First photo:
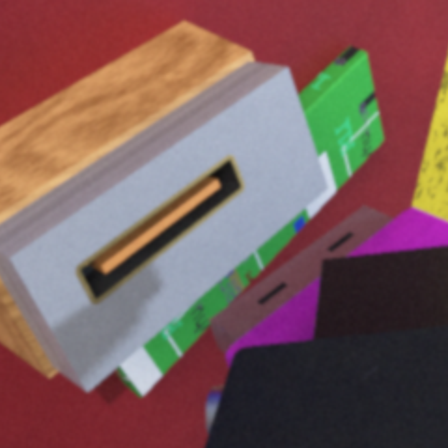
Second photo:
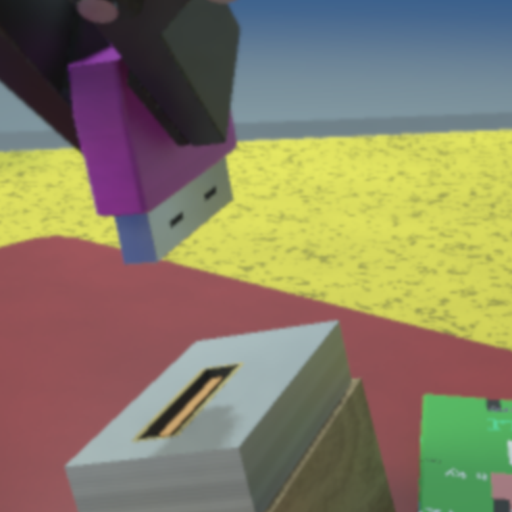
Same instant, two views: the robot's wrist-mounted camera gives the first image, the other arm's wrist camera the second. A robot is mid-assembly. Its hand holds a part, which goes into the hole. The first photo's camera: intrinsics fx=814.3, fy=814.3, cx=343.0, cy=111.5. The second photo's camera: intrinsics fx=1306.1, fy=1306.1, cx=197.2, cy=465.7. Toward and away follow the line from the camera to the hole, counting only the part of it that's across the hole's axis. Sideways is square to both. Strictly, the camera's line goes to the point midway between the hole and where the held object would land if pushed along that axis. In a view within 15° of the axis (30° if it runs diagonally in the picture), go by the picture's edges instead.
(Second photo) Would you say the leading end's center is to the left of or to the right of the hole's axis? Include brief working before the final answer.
Leading end at [182, 231], hole at [190, 400]
Gap along the axis ≈ 24.8 mm
Pushed straight in, it lands at [222, 388]
Its miss has a component of 33.0 px right
Scale that way ≈ 6.56 px/mm
Offset = 33.0 / 6.56 = 5.0 mm
=> right
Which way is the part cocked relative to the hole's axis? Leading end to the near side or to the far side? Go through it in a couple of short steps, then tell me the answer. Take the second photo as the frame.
If it were straight, the part would be seen about 81° from end-on
It's seen about 76° from end-on
Its back end leans 81 - 76 = 5° to the near side, so its leading end points to the far side
=> far side
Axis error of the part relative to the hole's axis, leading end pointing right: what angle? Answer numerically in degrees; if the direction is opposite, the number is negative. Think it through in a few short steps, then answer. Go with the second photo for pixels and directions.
Leading end at [182, 231]
10 mm back along its center line: [169, 164]
If it were straight, that would be at [165, 163]
The difference has a component of 3.4 px right
At about 6.95 px/mm, that's 3.4 / 6.95 = 0.5 mm
Its back end leans asin(0.5 / 10) = 3° that way, so its leading end points left
=> -3
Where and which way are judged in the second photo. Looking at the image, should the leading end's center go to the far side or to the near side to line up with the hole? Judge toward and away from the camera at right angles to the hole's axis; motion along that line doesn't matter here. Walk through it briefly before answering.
The second photo: leading end at [182, 231], hole at [190, 400]
The first photo: leading end at [294, 271], hole at [166, 225]
Let g be the gap along the axis, d the offset away from the second photo's camera, and s the offset to the right in the second photo
s ≈ 5.0 mm
In the second photo it looks 24.3 mm out along the axis: 0.96 g + 0.28 d = 24.3
In the first photo it looks -0.7 mm across the axis (down is positive): -0.98 d + 0.21 s = -0.7
Solving: g = 24.8 mm, d = 1.8 mm
=> near side
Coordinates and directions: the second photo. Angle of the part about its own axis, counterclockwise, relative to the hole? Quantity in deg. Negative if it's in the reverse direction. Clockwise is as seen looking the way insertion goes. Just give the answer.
-3
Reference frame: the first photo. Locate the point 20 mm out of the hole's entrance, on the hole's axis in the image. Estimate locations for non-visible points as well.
[246, 257]
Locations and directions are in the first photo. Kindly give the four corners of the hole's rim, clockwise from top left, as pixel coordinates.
[79, 269], [230, 158], [241, 187], [95, 300]
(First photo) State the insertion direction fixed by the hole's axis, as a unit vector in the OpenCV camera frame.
[-0.72, -0.14, 0.68]
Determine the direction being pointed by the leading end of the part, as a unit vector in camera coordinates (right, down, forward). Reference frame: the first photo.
[-0.69, -0.24, 0.68]
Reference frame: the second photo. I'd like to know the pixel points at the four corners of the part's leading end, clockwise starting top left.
[124, 265], [203, 203], [234, 200], [158, 263]
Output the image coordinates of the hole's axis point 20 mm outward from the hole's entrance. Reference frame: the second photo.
[157, 273]
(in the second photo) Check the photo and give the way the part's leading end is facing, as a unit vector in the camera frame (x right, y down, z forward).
[0.19, 0.89, 0.41]
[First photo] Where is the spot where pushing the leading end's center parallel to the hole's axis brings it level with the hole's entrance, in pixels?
[192, 230]
